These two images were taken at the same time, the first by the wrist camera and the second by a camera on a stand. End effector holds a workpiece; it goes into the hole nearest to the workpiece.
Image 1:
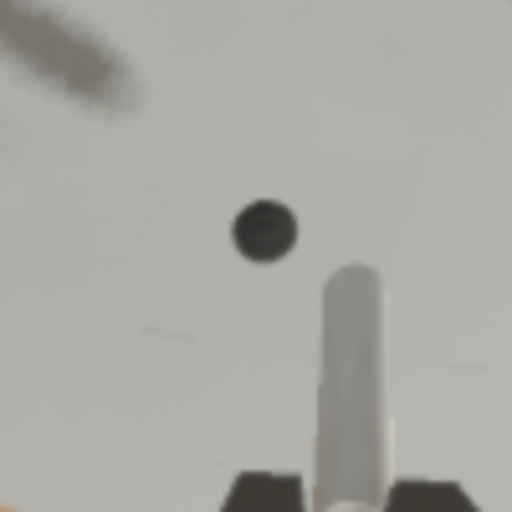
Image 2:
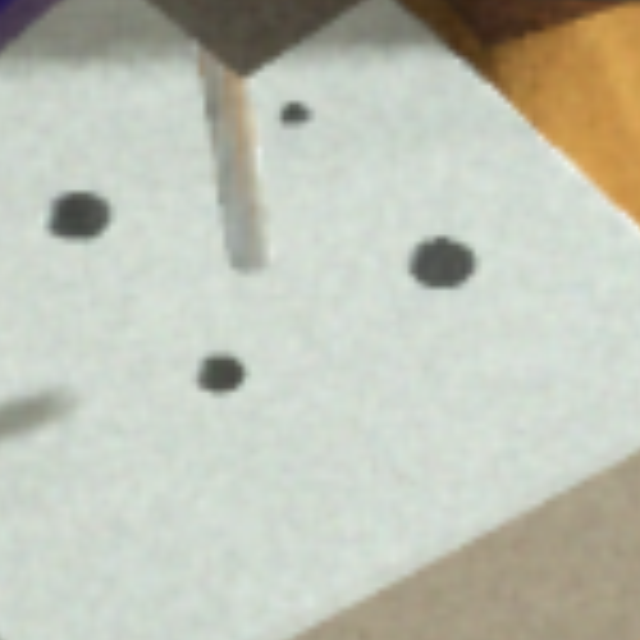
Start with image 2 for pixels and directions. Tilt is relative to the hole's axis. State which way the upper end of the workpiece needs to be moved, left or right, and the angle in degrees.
Right, 4 degrees

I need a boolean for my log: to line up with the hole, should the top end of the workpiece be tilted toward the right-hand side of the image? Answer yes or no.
yes

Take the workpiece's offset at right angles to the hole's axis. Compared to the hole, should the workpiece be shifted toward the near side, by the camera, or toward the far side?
Toward the near side, 3.7 mm.

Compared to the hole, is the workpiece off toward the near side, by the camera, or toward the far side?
Toward the far side, 3.7 mm.

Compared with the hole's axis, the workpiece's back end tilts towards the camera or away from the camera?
towards

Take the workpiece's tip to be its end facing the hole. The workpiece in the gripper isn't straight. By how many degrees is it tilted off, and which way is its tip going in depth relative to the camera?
5°, tip away from the camera

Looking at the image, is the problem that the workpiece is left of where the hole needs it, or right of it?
It's right of it.

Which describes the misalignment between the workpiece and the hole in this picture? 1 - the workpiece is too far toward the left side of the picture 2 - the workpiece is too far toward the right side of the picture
2

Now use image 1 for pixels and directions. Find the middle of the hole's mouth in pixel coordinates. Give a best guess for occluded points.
[264, 232]

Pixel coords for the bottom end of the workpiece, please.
[355, 292]

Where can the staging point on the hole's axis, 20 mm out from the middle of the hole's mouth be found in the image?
[288, 376]

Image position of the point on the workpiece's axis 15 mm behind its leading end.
[353, 409]

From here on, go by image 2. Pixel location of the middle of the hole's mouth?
[219, 373]

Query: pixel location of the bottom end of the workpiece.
[251, 258]

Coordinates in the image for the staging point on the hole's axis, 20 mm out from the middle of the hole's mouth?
[210, 187]

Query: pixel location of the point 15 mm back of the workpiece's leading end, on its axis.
[232, 126]

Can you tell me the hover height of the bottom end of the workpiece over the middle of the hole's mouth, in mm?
8.8

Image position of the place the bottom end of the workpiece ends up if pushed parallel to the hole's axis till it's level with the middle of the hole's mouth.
[254, 337]

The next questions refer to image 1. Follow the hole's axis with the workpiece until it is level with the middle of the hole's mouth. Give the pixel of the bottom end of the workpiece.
[341, 234]

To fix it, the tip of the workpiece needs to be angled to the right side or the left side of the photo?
It needs to be angled to the left side.

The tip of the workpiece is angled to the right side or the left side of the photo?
It is angled to the right side.
